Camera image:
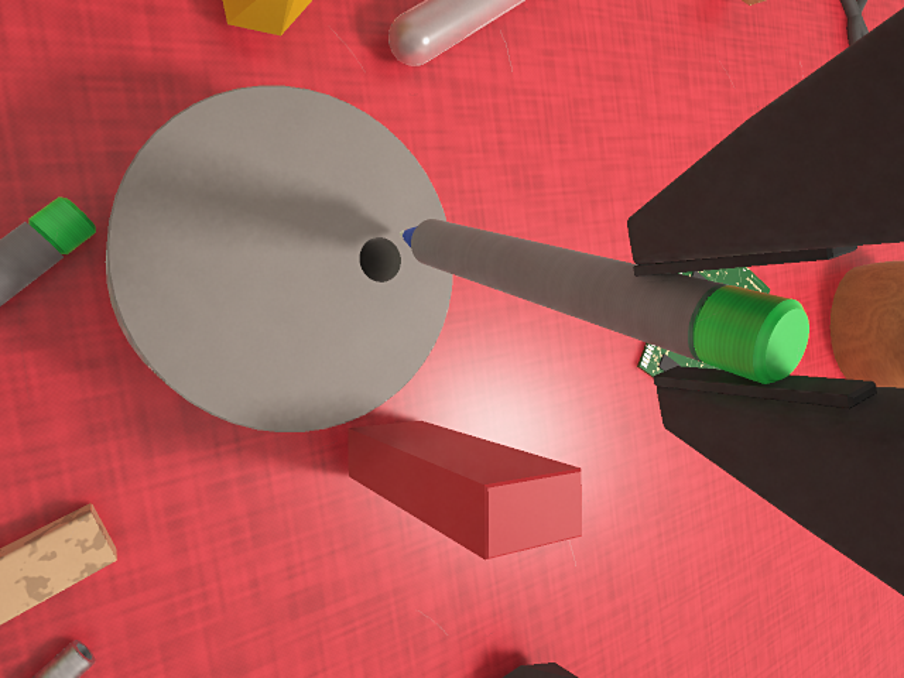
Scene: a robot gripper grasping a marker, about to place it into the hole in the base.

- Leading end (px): (401, 233)
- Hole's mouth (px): (380, 259)
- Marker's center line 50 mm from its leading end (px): (518, 267)
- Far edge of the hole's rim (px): (400, 254)
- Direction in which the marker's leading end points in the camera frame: [-0.53, -0.25, 0.81]
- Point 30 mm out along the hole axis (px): (434, 247)
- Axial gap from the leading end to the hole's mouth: 0.003 m
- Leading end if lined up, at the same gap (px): (385, 258)
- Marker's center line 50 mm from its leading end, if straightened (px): (512, 199)
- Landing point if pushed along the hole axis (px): (396, 235)
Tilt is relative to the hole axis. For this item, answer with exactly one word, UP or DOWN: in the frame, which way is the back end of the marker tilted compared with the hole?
DOWN
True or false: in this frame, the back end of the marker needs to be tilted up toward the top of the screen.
True
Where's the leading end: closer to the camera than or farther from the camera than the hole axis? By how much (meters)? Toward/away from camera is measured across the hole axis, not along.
Farther, 0.006 m
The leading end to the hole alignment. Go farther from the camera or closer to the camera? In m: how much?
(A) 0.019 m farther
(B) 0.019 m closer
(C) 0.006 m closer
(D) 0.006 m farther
C
